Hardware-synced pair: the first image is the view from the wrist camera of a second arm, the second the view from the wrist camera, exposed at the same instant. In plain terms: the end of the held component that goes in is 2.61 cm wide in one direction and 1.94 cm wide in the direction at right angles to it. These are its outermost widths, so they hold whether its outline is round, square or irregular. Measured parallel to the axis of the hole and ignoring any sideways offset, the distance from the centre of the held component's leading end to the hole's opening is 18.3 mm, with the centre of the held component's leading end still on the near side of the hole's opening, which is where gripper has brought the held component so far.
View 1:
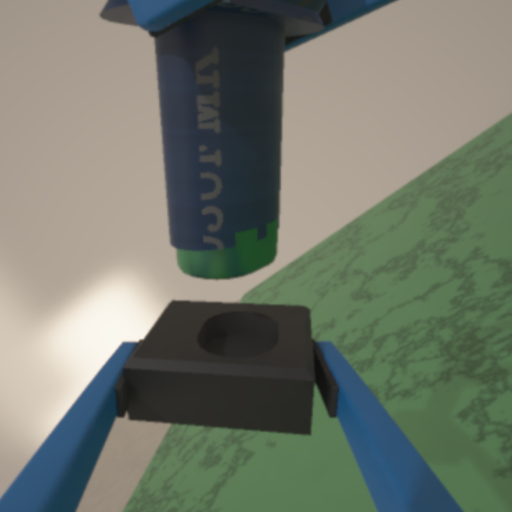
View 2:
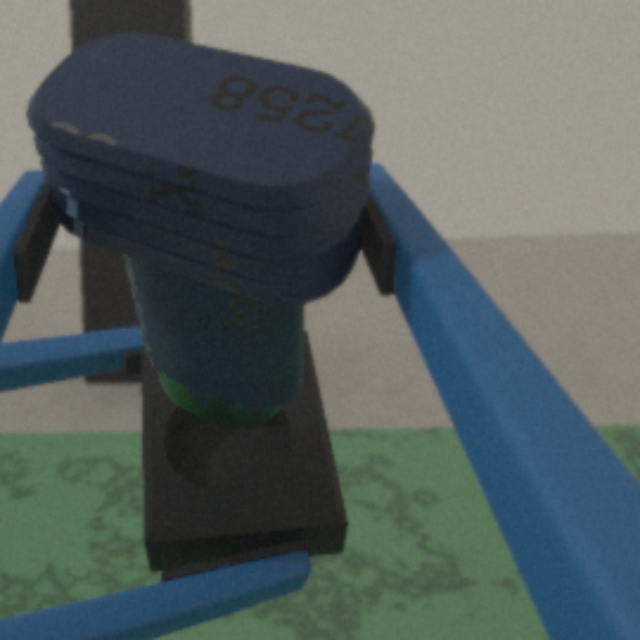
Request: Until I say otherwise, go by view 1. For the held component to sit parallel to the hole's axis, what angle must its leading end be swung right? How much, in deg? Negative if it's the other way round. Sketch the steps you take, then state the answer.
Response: Leading end at (228, 261)
30 mm back along its center line: (225, 125)
If it were straight, that would be at (226, 125)
The difference has a component of 1.1 px left
At about 4.75 px/mm, that's 1.1 / 4.75 = 0.2 mm
Its tail end leans asin(0.2 / 30) = 0° that way
So: 0

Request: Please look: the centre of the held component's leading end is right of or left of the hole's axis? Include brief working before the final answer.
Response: Leading end at (228, 261), hole at (239, 331)
Gap along the axis ≈ 18.3 mm
Pushed straight in, it lands at (229, 331)
Its miss has a component of 9.9 px left
Scale that way ≈ 3.96 px/mm
Offset = 9.9 / 3.96 = 2.5 mm
So: left

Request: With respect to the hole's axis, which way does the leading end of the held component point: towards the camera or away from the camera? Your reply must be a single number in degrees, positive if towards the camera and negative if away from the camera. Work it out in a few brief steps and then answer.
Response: If it were straight, the held component would be seen about 73° from end-on
It's seen about 71° from end-on
Its tail end leans 73 - 71 = 2° towards the camera, so its leading end points away from the camera
So: -2

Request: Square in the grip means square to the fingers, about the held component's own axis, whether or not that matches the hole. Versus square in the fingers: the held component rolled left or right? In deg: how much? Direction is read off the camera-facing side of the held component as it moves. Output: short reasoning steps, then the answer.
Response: Across its leading end, its midline runs from (199, 255) to (260, 269)
Square in the fingers, that would run from (191, 260) to (266, 263)
So it's rolled about 27° left
So: 27 degrees left

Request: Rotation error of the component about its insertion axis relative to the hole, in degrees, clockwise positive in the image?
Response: +30

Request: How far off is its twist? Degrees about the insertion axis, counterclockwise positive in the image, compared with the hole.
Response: -30

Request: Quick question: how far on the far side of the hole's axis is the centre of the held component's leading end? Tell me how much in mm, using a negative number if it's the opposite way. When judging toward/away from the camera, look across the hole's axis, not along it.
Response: +0.4
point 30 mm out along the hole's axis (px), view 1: (238, 212)
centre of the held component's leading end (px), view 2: (224, 376)
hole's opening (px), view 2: (227, 435)
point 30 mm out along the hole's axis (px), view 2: (223, 353)
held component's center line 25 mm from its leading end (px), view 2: (215, 298)
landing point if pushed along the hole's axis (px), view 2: (226, 424)

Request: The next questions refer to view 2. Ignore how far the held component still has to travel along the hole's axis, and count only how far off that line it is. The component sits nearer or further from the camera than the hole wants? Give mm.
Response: Further, 2.5 mm.

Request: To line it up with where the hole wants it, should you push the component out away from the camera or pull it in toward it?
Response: Pull in
